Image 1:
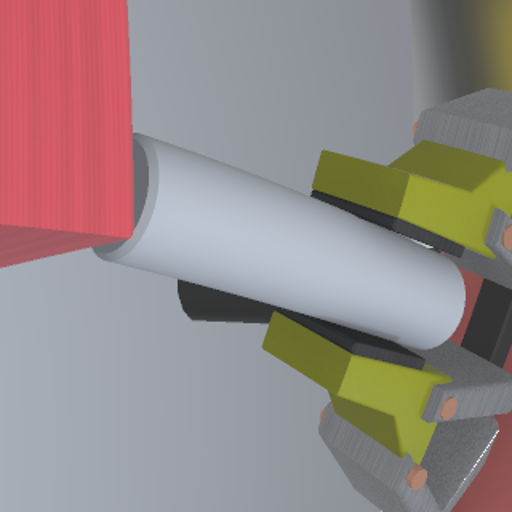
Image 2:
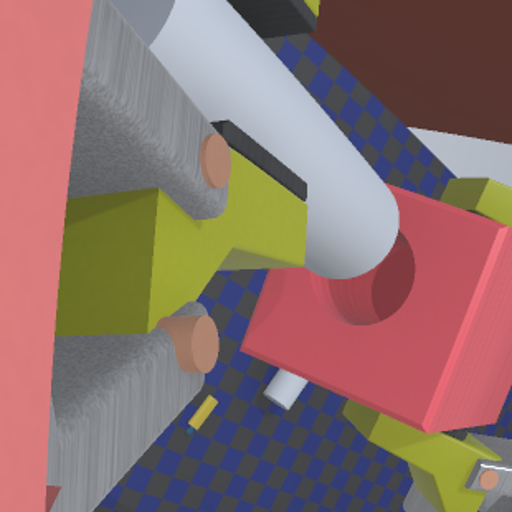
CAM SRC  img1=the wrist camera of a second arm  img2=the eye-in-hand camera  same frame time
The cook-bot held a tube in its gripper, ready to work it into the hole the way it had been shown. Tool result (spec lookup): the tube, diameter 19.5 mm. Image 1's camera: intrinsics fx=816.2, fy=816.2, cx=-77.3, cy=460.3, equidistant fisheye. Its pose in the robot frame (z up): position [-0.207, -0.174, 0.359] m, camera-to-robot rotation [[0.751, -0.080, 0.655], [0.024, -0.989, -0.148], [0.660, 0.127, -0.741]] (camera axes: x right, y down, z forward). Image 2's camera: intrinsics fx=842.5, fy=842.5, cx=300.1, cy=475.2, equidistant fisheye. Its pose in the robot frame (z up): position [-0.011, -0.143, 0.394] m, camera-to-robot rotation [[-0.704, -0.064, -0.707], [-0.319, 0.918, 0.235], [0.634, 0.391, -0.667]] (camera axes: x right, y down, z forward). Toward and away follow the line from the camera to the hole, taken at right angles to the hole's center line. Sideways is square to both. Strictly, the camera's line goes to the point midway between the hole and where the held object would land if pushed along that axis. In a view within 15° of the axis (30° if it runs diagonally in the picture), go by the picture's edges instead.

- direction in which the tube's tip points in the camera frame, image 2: [0.36, 0.02, 0.93]
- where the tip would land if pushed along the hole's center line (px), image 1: (43, 185)
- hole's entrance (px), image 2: (361, 270)
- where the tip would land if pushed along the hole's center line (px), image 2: (368, 237)

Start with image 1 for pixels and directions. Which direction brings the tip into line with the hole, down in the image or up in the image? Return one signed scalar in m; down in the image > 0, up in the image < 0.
-0.0063

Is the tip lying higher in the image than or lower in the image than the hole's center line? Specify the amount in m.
0.0063 m lower

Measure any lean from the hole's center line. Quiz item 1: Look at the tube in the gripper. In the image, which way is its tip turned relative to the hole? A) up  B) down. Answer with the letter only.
A

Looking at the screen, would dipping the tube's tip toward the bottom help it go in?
Yes
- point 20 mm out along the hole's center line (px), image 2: (318, 253)
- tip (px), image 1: (114, 194)
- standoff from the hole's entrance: 0.0115 m
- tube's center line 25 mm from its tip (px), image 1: (244, 234)
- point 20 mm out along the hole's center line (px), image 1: (165, 160)
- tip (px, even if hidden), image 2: (345, 225)
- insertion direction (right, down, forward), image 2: [0.41, -0.09, 0.91]
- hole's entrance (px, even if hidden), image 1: (47, 140)
